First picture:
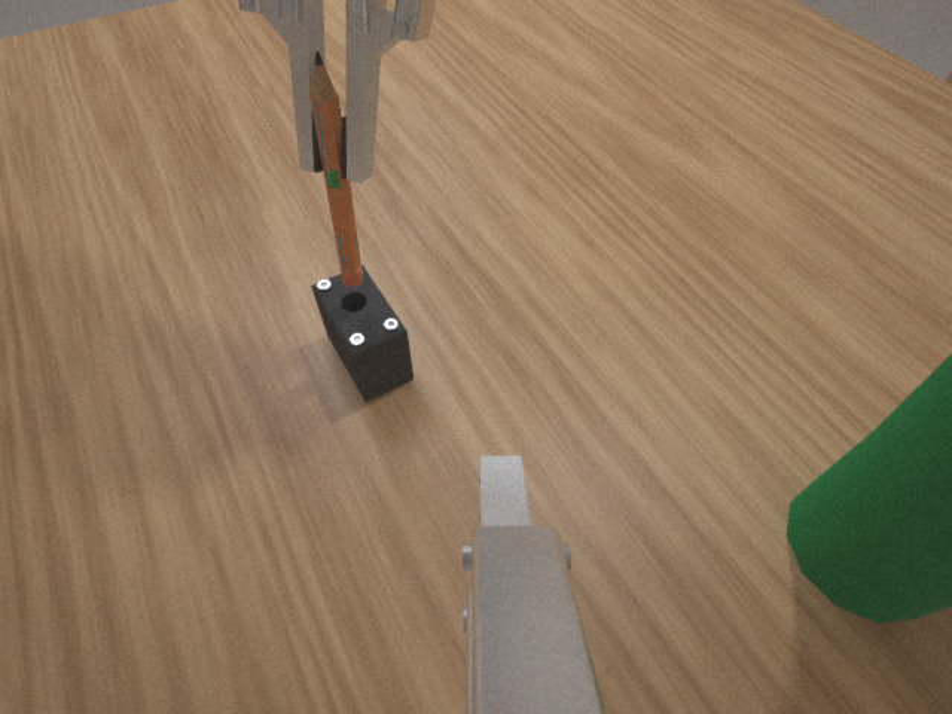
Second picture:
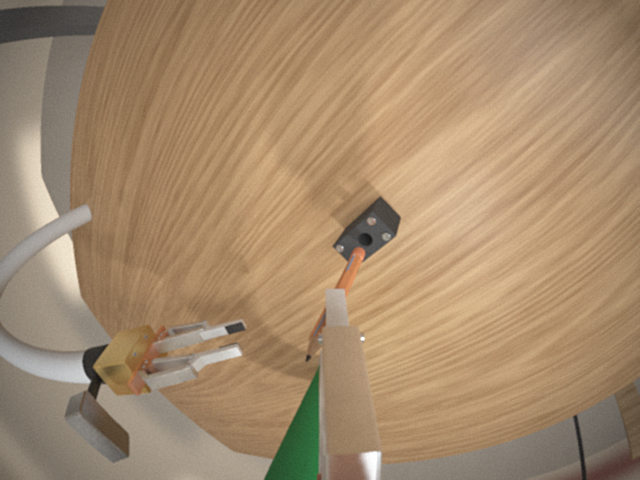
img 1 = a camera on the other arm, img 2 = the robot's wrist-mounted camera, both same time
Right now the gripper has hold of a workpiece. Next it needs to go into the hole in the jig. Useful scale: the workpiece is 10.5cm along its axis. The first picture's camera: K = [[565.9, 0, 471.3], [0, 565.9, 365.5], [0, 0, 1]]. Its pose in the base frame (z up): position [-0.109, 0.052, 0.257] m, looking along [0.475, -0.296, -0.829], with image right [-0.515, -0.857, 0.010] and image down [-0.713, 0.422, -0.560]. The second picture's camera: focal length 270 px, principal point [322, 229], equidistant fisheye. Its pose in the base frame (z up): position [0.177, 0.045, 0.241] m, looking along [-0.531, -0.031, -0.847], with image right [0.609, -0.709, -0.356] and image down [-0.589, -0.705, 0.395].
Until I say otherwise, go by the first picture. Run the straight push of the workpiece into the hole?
No. Swing the workpiece's tail end 3° left, pivoting on its leading end. Move the workpiece 1.8 mm left and 1.9 mm away from the camera. Then push it straight in.
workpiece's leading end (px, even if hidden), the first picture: [352, 280]
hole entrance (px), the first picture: [354, 301]
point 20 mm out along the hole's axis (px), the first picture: [347, 273]
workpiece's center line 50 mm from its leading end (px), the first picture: [339, 194]
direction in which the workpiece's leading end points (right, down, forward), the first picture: [-0.07, 0.55, 0.84]
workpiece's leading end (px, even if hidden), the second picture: [359, 251]
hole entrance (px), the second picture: [365, 239]
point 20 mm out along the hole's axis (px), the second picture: [359, 250]
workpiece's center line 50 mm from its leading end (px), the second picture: [340, 292]
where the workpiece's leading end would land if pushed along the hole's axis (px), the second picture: [364, 242]
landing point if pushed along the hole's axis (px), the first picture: [358, 304]

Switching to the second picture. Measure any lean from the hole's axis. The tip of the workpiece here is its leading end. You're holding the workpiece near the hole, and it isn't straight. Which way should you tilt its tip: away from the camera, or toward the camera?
away

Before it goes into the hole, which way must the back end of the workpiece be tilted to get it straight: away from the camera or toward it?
The back end must be tilted 3° toward the camera.

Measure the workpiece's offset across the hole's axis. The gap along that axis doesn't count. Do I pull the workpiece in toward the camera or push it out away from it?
Pull it in toward the camera, 2.6 mm.

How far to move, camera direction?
2.6 mm toward the camera.
